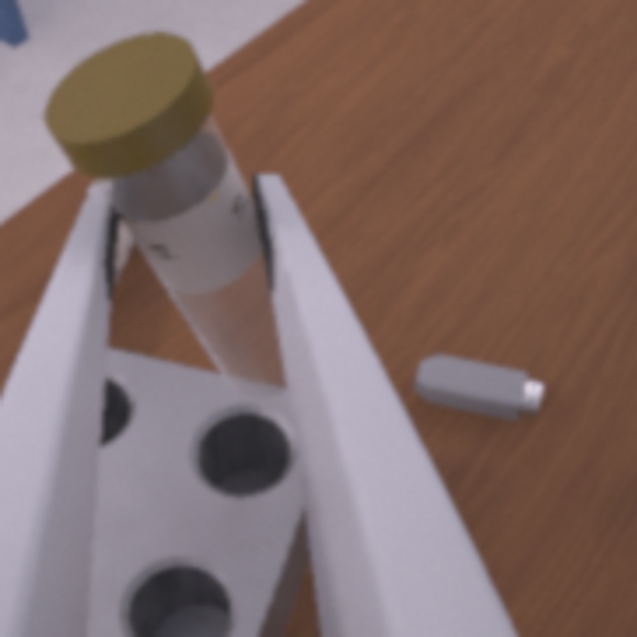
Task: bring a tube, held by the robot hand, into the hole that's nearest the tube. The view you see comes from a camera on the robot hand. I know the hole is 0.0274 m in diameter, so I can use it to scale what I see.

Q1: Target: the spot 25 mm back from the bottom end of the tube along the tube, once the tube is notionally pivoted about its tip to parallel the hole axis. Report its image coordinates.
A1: (262, 293)

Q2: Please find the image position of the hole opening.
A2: (243, 449)

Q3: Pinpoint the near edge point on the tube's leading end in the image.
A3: (276, 392)

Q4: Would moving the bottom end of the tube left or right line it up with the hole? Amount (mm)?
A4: 10.8 mm left

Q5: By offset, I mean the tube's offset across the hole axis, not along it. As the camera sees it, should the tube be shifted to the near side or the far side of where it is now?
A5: the near side

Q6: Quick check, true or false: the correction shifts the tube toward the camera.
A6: True

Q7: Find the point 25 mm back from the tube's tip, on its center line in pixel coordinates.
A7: (237, 298)

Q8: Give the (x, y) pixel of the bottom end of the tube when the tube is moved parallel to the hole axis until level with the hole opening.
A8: (278, 435)

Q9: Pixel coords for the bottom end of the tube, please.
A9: (269, 356)

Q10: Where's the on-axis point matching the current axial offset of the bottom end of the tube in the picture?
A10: (228, 372)
